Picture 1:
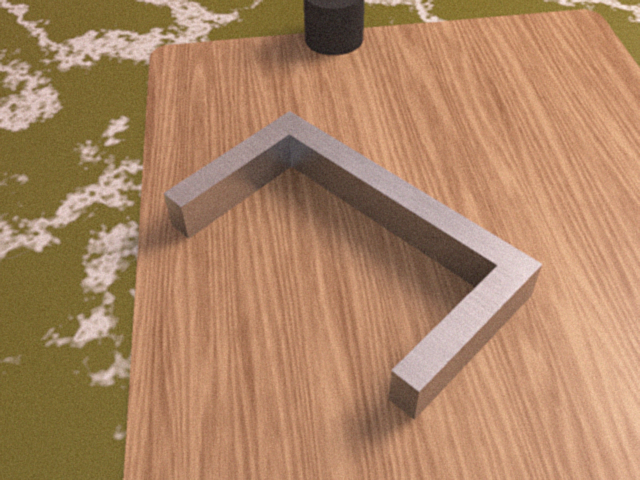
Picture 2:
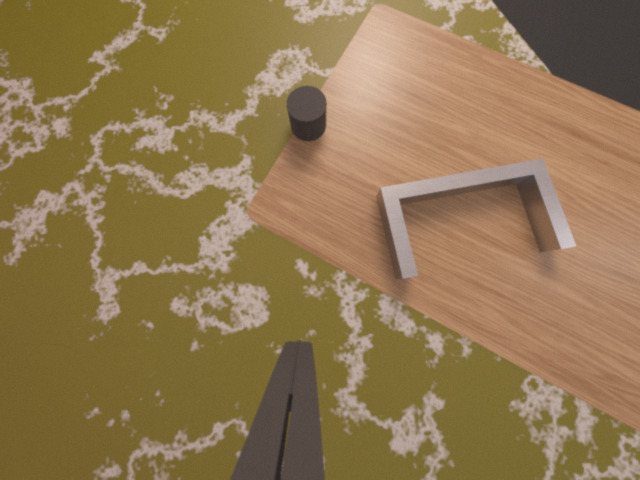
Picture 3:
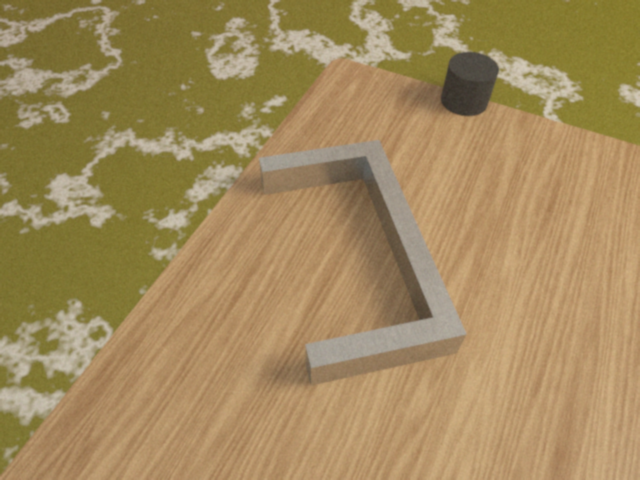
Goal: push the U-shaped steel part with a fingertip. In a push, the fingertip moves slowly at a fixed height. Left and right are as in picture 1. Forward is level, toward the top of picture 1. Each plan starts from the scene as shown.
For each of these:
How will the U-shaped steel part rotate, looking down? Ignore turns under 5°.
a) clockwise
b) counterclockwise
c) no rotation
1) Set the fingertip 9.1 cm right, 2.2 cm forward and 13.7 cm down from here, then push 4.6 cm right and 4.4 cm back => c
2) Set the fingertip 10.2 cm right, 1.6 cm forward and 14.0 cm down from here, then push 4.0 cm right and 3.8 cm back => c
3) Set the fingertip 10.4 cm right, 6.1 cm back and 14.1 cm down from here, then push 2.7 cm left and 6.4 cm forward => a
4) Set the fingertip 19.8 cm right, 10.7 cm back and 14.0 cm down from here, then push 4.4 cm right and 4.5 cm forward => b
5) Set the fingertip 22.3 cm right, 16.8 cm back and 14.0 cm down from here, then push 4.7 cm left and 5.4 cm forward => a
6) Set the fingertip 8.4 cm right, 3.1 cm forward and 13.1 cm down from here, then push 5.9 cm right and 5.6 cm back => c
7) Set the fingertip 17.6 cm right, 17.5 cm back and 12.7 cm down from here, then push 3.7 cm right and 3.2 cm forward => b
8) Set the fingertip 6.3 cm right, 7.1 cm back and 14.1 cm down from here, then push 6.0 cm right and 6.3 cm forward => a
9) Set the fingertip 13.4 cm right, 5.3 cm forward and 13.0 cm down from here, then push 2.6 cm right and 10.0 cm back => b
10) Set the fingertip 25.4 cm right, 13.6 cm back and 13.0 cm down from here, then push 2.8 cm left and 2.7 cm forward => c
